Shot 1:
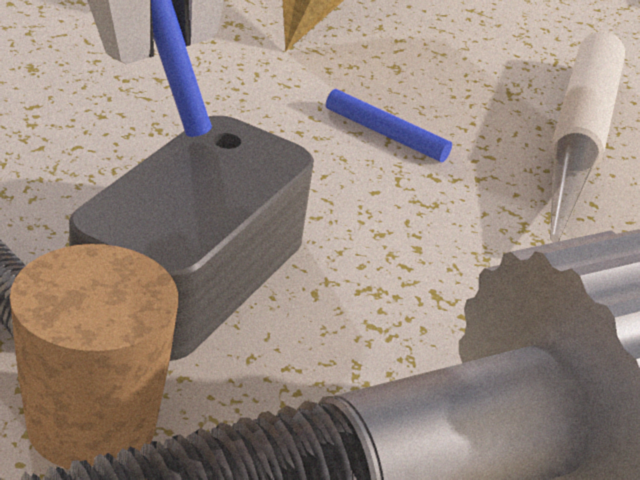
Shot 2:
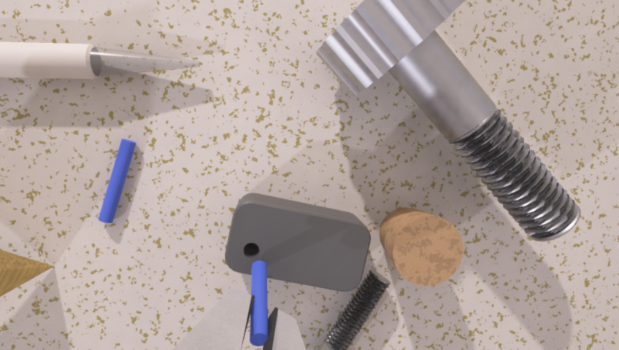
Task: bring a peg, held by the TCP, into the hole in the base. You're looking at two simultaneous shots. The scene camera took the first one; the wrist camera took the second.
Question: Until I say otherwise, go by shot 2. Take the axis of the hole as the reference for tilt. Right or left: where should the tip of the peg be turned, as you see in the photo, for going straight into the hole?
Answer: right

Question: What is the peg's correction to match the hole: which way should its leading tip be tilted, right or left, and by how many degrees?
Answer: Right, 4.8 degrees

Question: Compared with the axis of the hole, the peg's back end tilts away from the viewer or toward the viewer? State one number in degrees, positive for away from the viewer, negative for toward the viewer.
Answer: 21.0

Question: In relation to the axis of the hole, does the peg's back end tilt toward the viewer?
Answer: no

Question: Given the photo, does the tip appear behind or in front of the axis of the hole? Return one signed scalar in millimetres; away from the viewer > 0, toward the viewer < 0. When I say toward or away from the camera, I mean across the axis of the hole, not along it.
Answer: 4

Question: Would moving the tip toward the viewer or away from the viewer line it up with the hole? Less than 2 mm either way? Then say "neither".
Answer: toward

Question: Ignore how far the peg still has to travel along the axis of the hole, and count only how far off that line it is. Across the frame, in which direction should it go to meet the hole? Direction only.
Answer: left

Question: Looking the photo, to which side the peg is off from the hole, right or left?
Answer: Right
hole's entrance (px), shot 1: (227, 140)
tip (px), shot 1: (198, 129)
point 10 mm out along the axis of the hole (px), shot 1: (231, 95)
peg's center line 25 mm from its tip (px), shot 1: (158, 8)
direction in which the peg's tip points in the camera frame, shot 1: [0.24, 0.82, 0.52]
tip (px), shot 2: (259, 266)
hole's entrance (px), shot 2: (251, 250)
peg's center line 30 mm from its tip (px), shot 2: (259, 336)
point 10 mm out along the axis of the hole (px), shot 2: (249, 259)
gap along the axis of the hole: 3 mm
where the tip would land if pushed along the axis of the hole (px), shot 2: (259, 264)
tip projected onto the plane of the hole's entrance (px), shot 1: (197, 141)

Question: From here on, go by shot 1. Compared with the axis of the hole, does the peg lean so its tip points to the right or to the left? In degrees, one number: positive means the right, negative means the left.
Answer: 20.9
